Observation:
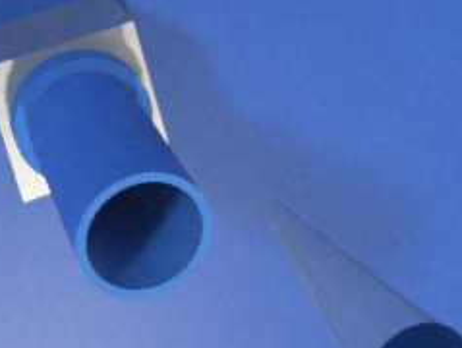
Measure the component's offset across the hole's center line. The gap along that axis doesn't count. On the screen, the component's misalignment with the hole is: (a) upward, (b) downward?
(a) upward

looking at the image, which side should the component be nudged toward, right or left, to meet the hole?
left

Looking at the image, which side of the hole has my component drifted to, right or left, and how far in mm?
Right, 15 mm
